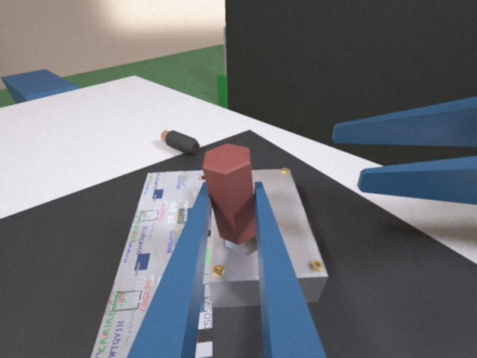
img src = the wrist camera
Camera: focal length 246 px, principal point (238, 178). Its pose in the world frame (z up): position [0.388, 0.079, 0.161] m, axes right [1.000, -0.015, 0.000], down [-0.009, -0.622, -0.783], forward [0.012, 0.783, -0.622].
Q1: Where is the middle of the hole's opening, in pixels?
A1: (245, 233)
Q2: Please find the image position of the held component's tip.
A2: (238, 228)
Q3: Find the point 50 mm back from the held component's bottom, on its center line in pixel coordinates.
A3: (228, 165)
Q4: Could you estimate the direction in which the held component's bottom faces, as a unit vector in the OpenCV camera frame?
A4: [0.11, 0.77, 0.62]
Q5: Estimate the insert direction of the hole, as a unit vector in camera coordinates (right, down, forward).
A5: [0.00, 0.78, 0.62]
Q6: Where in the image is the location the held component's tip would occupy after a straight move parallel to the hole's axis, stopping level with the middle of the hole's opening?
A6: (238, 234)
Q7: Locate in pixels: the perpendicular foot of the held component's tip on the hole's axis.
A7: (245, 228)
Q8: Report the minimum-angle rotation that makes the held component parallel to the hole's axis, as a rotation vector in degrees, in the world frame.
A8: [0, 6, 0]
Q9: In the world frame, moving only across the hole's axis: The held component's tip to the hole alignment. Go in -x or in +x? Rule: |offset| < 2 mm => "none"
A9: +x
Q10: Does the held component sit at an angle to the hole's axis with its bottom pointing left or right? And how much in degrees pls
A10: Right, 6.4°
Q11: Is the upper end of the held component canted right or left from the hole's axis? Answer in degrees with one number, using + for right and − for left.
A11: -6.4
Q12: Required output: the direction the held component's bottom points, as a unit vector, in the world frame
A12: [0.11, 0.00, -0.99]
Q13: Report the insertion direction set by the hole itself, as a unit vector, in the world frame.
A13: [0.00, 0.00, -1.00]
